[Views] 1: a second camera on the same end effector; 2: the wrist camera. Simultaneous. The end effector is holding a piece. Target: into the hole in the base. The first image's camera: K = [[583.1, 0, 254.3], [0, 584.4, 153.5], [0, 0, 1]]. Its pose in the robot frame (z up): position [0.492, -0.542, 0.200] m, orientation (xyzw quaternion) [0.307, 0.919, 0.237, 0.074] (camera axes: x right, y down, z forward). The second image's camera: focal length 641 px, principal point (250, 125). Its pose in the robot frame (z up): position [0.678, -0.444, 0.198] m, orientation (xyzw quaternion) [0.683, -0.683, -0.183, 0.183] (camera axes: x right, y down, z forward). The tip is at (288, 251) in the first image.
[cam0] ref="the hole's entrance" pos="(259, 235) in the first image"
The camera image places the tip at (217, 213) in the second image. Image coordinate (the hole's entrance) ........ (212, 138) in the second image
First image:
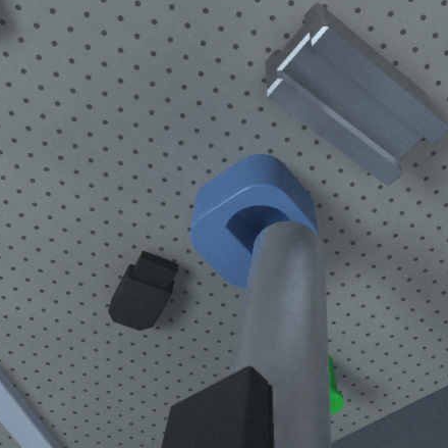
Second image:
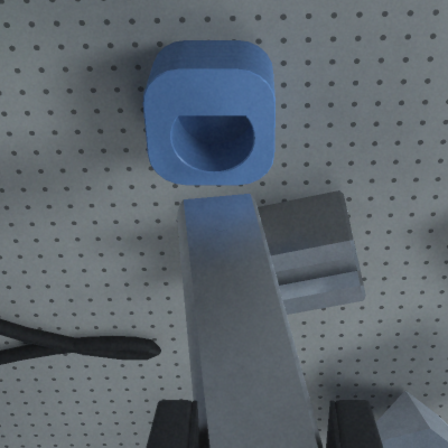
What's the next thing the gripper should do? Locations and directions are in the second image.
Swing the piece's back end 9 degrees left, pivoting on its tip. Shift the piece 3 mm left and 13 mm to the near side. Then slide it straight in.
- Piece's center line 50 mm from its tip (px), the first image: (281, 353)
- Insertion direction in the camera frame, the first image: [-0.01, -0.48, 0.88]
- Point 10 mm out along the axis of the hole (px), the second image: (211, 154)
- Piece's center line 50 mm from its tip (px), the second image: (240, 340)
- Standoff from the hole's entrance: 23 mm
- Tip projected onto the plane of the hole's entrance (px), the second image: (220, 172)
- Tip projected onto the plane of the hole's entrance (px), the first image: (284, 214)
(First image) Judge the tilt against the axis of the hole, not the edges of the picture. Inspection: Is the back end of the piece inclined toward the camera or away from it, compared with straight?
The back end is inclined 7° toward the camera.
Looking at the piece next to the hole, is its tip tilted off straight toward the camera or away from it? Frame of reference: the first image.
Its tip is tilted off away from the camera.
